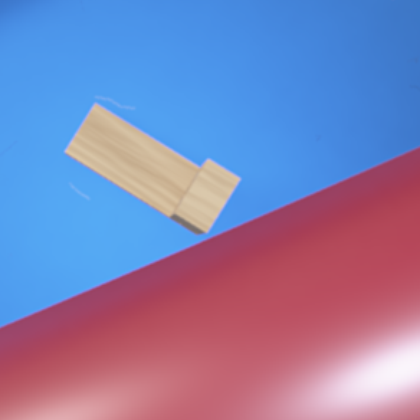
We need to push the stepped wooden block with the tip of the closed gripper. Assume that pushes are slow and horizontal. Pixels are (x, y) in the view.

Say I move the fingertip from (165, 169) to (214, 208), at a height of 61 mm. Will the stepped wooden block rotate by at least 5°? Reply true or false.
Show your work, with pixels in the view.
In the view, it goes mostly right.
The center of mass is at (170, 182). Projected to the push's height, it's at (174, 177).
The push's line passes through the center of mass.
Pushing right, through the center of mass, slides it with almost no turn.
Answer: false
